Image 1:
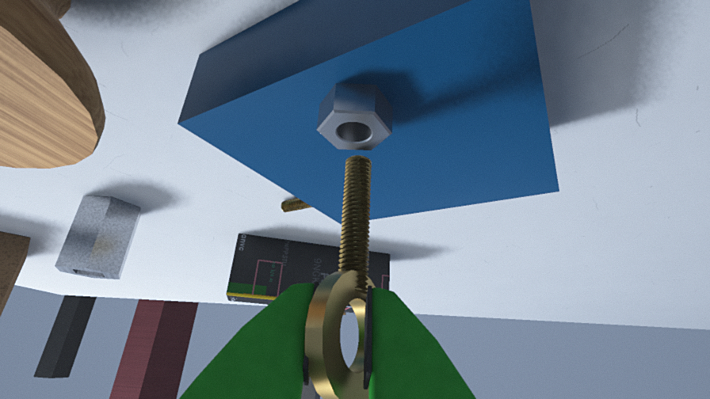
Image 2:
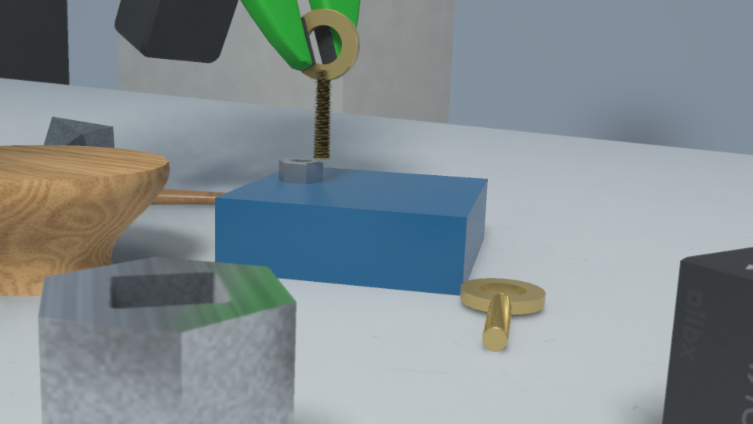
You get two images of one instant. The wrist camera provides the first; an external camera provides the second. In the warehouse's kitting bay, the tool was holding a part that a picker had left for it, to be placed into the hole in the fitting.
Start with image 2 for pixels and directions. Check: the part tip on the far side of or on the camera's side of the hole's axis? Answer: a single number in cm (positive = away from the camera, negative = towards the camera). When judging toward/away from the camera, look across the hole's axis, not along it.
-0.55
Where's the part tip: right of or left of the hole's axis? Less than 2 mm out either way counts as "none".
right
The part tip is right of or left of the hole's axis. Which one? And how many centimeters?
0.68 cm right
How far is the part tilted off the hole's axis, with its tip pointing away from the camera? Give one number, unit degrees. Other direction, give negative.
-1.4
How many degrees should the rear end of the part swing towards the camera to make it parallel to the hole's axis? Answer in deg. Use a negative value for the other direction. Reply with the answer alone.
+1.4
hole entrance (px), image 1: [354, 133]
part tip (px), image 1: [358, 161]
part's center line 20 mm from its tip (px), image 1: [354, 247]
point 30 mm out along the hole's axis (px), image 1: [343, 280]
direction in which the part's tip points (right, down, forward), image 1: [0.05, -0.90, 0.43]
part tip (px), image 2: [321, 158]
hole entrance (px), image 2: [301, 160]
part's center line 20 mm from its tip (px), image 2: [323, 96]
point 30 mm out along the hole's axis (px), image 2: [303, 69]
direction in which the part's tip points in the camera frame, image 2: [-0.04, 0.99, 0.17]
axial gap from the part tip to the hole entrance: 0.16 cm
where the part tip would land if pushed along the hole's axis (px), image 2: [321, 163]
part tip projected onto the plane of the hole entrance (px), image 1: [359, 155]
